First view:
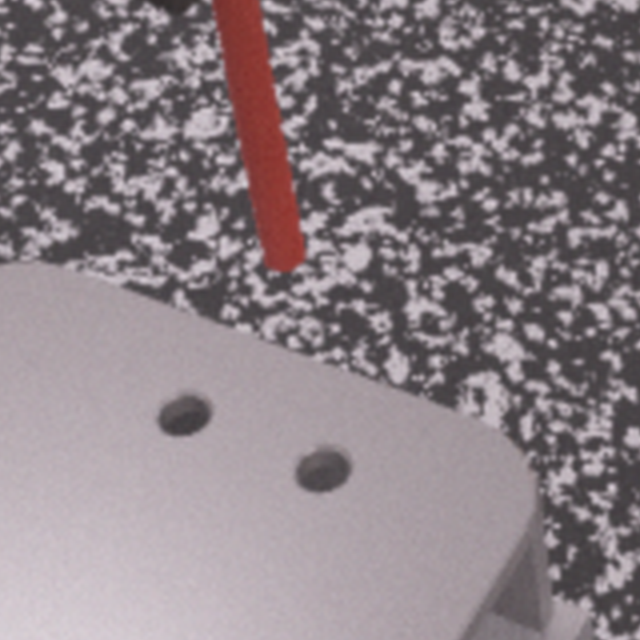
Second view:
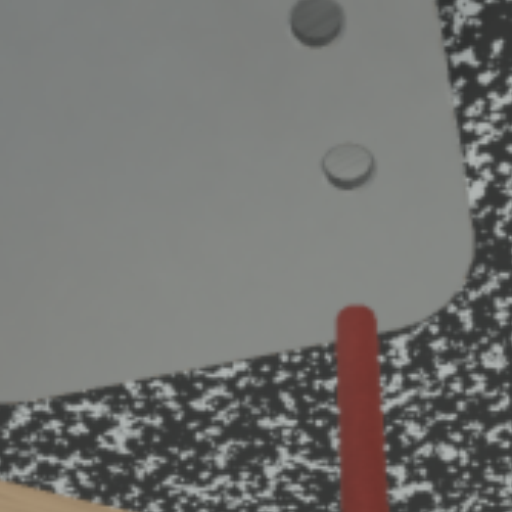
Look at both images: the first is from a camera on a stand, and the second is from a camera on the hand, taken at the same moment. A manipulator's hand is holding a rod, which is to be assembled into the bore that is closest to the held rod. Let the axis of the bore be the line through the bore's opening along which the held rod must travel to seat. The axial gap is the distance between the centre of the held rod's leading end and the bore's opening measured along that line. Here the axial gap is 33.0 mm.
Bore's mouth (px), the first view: (322, 467)
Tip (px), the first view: (284, 257)
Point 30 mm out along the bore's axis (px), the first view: (285, 276)
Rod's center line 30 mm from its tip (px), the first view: (241, 34)
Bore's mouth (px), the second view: (348, 169)
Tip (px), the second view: (355, 321)
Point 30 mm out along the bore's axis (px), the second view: (354, 301)
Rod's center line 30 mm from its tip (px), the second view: (364, 496)
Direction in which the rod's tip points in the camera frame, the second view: [0.03, -0.68, 0.73]
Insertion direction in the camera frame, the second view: [0.03, -0.68, 0.73]
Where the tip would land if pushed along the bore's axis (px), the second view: (348, 173)
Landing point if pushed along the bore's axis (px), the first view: (325, 469)
